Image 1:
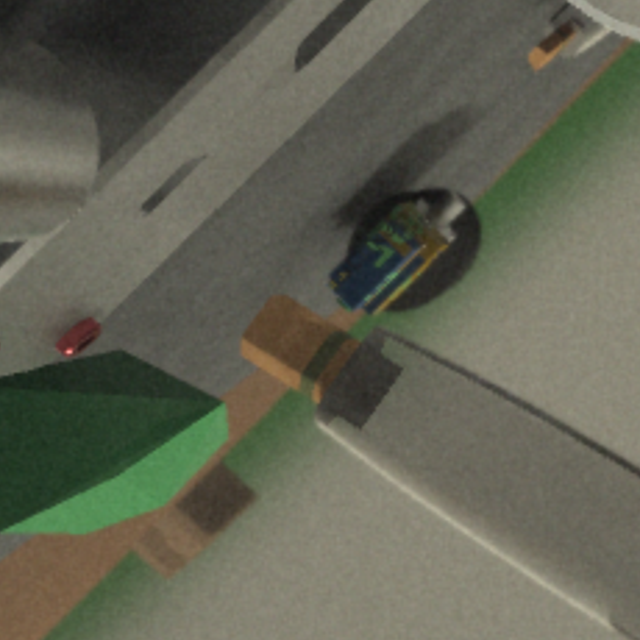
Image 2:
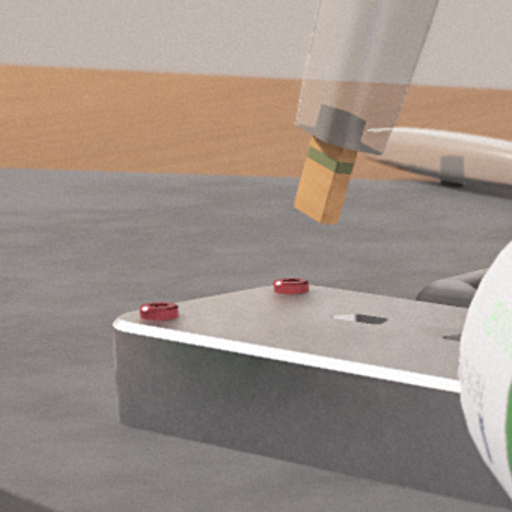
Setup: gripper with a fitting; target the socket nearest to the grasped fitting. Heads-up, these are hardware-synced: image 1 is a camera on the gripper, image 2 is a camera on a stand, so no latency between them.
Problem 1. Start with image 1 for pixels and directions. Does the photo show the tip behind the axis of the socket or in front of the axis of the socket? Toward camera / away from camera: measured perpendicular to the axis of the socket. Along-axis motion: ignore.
behind
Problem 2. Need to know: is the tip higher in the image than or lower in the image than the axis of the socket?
lower
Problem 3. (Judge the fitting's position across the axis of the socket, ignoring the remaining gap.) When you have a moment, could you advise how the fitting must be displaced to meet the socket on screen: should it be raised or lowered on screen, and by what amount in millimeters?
Raised, 3 mm
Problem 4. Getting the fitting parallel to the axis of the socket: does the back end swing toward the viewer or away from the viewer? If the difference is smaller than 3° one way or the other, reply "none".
away
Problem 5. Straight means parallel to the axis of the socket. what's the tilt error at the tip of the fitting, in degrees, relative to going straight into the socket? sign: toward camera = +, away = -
-12°
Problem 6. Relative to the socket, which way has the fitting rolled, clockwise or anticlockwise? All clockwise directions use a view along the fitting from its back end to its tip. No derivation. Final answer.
clockwise
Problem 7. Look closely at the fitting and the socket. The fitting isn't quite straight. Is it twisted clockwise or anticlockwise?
clockwise
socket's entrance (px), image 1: [170, 185]
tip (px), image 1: [259, 320]
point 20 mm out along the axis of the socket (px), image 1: [355, 363]
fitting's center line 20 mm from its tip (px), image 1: [458, 444]
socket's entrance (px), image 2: [363, 318]
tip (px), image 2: [317, 216]
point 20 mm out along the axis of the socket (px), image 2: [360, 143]
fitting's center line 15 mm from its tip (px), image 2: [353, 88]
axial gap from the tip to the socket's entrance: 12 mm
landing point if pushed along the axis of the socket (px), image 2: [320, 319]
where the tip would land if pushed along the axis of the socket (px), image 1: [151, 217]
